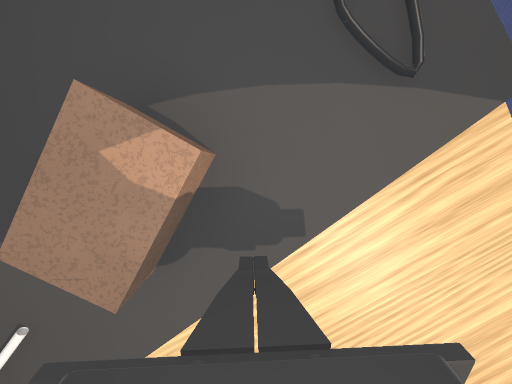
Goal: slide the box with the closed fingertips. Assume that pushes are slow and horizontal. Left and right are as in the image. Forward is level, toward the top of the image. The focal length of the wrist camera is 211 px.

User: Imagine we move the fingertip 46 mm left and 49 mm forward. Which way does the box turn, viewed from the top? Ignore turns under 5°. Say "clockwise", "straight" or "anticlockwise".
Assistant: anticlockwise
